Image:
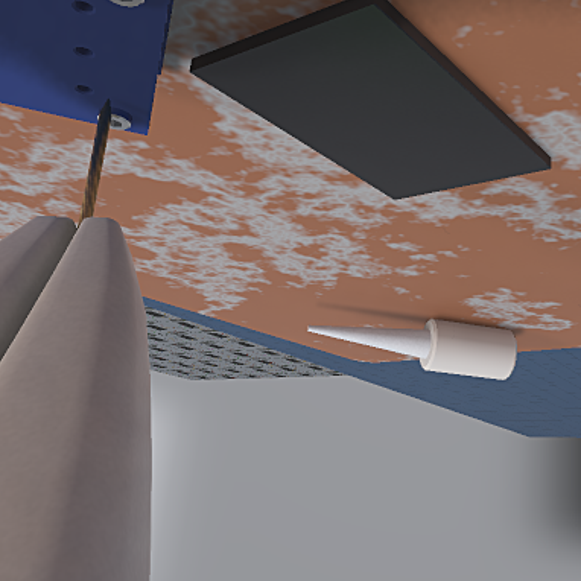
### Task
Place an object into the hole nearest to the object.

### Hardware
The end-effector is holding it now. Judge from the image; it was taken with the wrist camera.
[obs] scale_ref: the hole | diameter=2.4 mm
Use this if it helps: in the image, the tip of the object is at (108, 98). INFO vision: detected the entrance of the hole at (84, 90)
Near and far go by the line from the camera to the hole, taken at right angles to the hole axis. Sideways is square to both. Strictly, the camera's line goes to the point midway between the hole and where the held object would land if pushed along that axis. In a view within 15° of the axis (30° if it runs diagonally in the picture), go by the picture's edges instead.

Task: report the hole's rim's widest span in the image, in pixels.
17 px
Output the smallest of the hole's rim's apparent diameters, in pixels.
7 px
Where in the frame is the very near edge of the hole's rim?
(85, 86)
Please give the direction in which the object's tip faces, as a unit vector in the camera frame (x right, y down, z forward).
[0.03, -0.94, 0.33]
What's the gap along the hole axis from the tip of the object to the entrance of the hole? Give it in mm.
0 mm
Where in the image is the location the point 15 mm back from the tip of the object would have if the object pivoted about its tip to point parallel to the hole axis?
(88, 182)
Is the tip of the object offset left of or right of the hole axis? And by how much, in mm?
Right, 4 mm
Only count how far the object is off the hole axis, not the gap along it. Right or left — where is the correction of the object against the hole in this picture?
Left
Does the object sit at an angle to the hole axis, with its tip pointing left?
Yes
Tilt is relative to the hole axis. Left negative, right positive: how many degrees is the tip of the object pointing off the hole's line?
-2°
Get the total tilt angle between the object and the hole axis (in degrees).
2°
